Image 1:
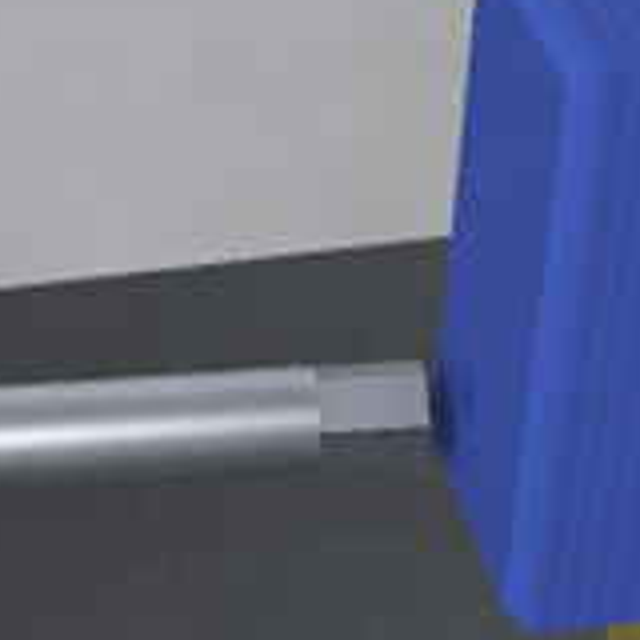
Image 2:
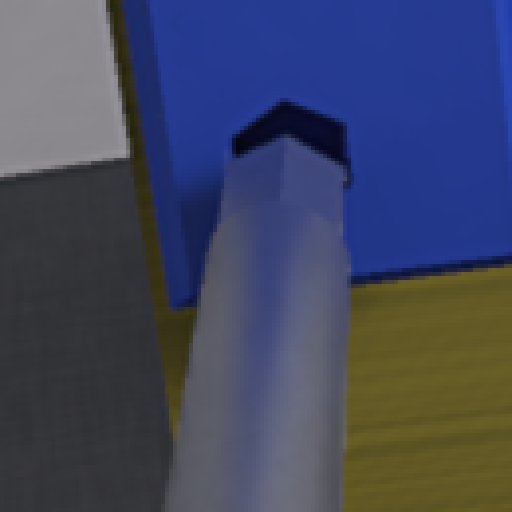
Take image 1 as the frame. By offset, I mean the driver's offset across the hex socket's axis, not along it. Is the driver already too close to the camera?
No
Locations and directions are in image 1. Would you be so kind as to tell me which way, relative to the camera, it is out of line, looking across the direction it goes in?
Away from the camera
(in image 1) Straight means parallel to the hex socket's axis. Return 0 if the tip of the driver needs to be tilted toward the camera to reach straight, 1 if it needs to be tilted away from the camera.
1
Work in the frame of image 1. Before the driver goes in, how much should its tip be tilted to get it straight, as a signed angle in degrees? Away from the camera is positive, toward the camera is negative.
+9°
